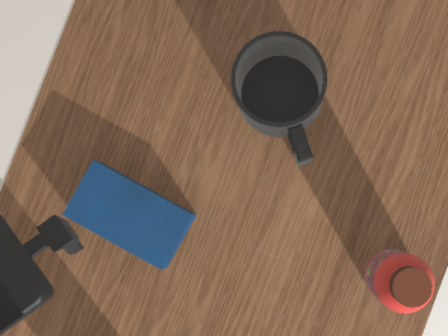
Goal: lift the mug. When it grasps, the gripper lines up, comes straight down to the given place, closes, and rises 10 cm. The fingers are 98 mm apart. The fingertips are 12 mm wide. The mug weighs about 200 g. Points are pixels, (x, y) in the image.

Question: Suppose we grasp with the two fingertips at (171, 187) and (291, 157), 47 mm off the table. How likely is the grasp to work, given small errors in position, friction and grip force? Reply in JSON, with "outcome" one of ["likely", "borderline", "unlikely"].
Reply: {"outcome": "unlikely"}
